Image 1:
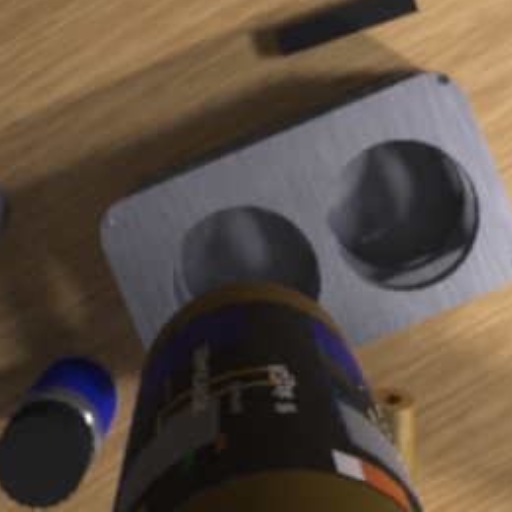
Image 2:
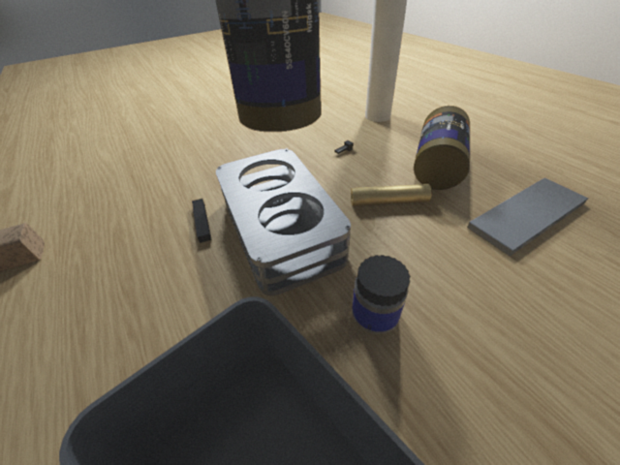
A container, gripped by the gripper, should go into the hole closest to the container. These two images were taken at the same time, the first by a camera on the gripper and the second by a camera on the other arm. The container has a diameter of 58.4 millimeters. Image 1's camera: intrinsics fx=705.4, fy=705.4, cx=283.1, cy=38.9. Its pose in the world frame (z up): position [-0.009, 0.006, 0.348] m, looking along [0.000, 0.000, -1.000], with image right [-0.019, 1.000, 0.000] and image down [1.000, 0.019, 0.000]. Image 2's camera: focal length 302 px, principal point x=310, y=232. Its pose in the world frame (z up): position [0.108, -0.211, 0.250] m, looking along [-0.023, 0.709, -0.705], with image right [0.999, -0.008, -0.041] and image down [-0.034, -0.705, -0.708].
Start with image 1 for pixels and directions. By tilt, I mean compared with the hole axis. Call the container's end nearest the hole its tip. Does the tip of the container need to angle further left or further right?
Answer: Further right
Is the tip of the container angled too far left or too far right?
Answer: Too far left
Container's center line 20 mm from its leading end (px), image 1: x=253, y=426
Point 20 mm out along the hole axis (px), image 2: x=289, y=194
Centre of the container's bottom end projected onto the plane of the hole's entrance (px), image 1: x=259, y=281
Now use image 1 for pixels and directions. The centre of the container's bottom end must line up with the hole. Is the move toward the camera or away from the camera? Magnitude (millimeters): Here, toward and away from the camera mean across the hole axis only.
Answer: Away, 1 mm
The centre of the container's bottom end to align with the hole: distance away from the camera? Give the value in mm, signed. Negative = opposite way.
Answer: 1
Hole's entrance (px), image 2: x=291, y=211
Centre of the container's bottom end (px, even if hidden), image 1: x=248, y=386
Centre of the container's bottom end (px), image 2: x=280, y=118
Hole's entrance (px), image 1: x=245, y=281
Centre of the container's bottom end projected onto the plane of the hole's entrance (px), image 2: x=290, y=207
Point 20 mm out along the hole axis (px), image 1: x=242, y=301
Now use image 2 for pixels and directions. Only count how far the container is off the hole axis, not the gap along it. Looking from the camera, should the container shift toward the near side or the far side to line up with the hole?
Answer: Near side
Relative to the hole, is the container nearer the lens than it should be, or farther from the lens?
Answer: Farther
